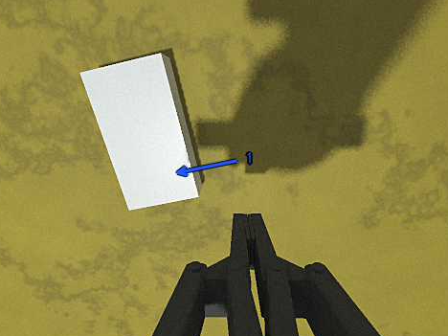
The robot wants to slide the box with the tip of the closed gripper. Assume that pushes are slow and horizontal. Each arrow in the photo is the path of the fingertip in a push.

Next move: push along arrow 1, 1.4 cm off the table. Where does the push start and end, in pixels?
From (235, 160) to (178, 172)

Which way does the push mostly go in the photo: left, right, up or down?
left

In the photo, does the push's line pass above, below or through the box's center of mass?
Below it

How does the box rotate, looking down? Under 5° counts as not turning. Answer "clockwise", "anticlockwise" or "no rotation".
clockwise
